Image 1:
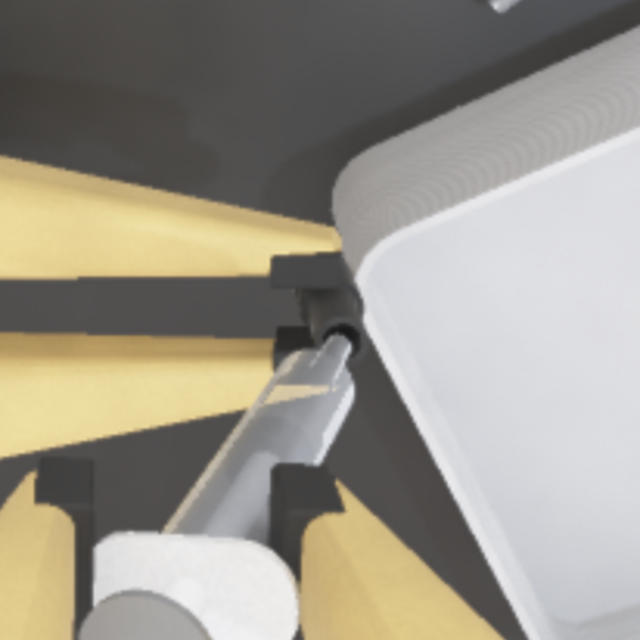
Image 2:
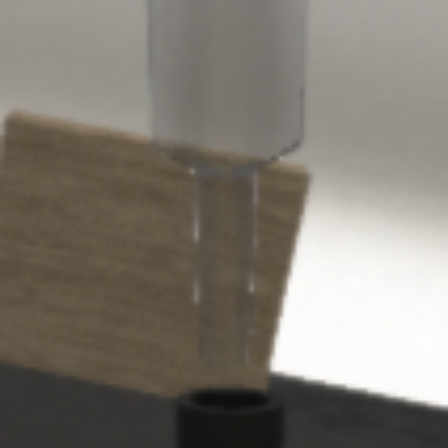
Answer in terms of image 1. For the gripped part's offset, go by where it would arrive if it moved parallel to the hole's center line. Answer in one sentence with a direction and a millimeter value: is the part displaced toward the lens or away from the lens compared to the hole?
It is displaced 0.9 mm toward the lens.
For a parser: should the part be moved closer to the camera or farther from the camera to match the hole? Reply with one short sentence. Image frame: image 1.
It should be moved farther from the camera.
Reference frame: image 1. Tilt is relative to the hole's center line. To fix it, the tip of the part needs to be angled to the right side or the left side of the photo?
It needs to be angled to the left side.
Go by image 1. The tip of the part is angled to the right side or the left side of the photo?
It is angled to the right side.
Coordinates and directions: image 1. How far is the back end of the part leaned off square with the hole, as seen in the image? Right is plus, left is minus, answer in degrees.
-16°
